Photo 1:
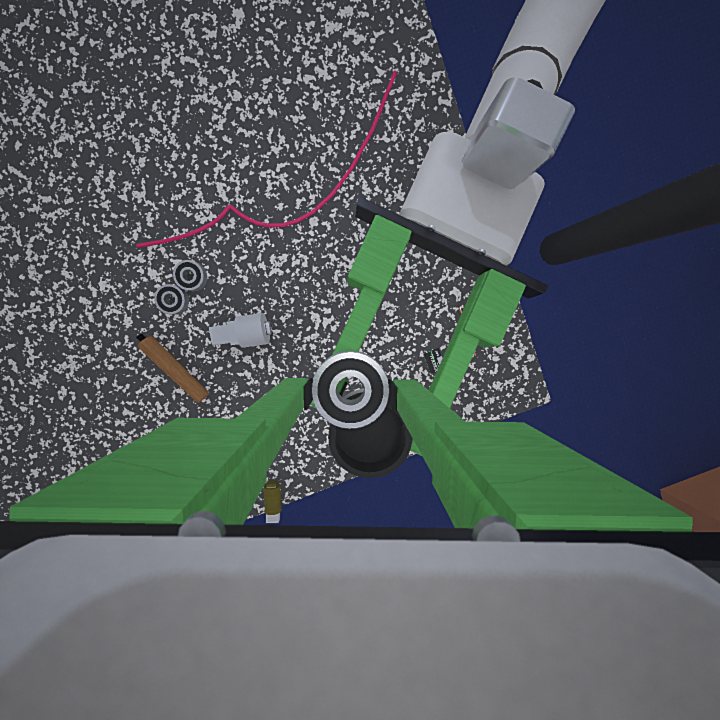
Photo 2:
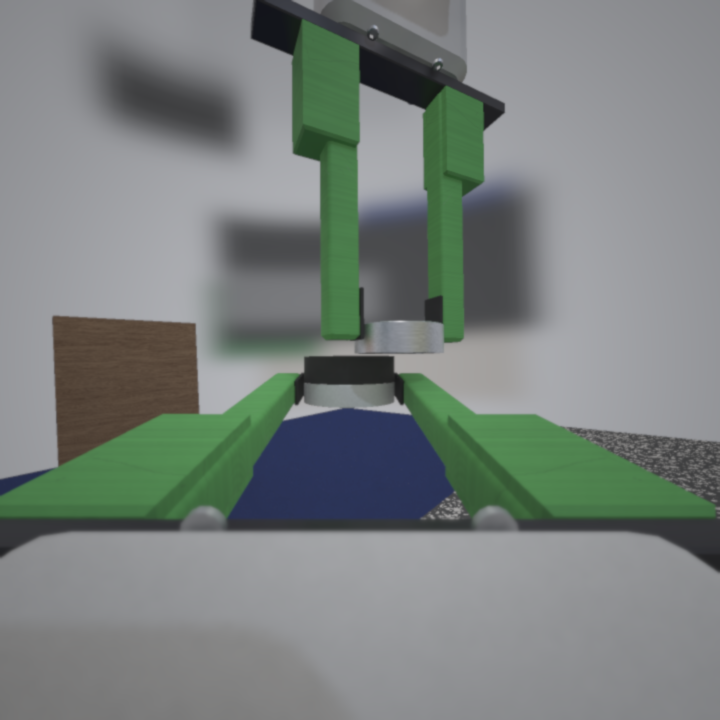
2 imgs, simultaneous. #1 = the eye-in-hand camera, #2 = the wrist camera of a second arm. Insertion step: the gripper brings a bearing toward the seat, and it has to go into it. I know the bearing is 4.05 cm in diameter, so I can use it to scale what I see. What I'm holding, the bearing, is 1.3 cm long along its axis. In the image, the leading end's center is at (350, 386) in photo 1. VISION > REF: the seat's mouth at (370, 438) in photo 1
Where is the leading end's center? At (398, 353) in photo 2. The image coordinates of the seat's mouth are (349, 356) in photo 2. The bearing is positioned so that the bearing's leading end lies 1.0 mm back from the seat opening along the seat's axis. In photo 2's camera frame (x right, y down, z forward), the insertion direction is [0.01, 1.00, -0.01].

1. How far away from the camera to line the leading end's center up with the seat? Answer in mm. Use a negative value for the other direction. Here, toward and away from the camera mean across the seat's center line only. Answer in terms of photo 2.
21
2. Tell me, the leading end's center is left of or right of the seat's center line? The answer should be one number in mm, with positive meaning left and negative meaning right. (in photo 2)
-25
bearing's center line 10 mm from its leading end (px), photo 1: (350, 389)
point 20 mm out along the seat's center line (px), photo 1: (372, 452)
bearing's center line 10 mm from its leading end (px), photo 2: (398, 331)
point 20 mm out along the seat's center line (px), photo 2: (348, 319)
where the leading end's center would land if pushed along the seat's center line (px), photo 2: (398, 355)
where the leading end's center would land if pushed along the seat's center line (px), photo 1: (350, 386)
